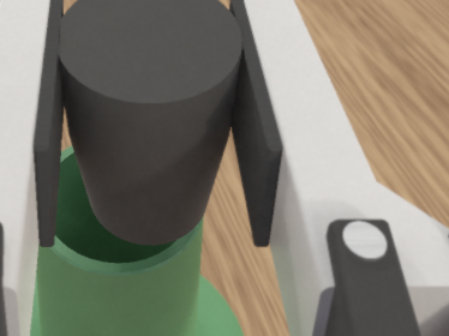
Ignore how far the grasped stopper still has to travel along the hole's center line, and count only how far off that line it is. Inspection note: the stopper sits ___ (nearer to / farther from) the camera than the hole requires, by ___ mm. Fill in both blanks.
Nearer to, 4.3 mm
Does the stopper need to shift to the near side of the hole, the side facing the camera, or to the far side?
far
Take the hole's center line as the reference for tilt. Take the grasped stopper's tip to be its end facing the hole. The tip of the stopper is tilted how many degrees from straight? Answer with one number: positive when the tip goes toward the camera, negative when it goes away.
-4°
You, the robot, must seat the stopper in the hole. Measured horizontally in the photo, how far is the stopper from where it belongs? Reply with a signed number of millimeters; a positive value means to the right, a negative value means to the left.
+5.7 mm
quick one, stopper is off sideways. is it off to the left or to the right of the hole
to the right
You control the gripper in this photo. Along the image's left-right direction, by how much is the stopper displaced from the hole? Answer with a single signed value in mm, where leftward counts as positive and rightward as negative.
-5.7 mm
